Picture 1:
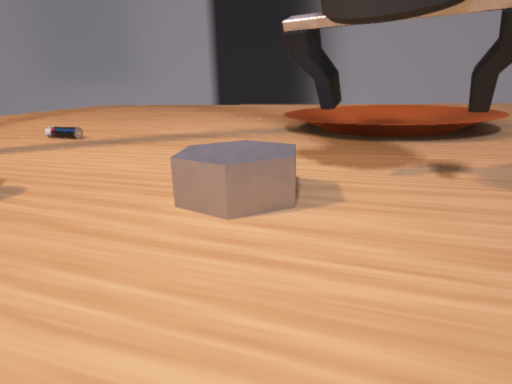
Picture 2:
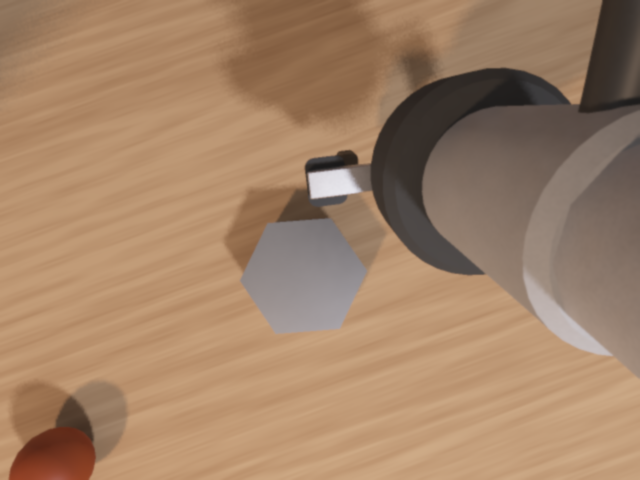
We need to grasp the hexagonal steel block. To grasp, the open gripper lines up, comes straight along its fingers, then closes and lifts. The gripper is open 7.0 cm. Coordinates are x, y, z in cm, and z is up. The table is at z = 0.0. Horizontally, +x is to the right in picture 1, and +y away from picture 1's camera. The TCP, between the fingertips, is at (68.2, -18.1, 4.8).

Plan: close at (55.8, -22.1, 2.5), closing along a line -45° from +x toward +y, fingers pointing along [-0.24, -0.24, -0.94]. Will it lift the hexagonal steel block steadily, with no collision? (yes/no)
no
